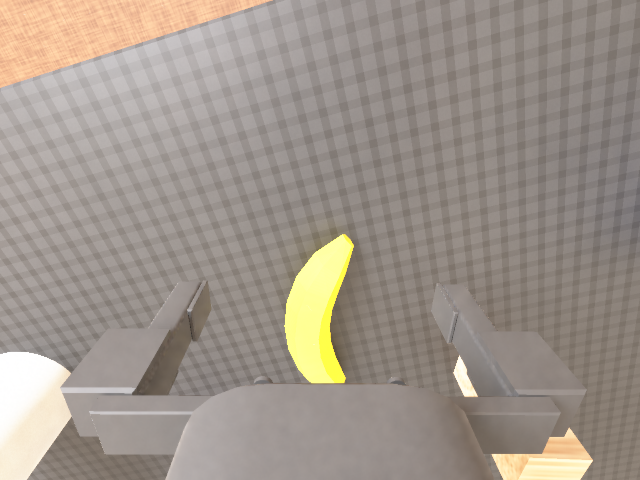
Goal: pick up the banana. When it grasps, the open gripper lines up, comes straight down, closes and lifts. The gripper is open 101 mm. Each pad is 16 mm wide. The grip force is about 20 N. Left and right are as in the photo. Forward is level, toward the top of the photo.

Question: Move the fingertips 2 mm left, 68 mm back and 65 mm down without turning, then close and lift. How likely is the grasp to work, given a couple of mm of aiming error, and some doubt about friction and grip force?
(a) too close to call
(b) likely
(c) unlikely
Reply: a
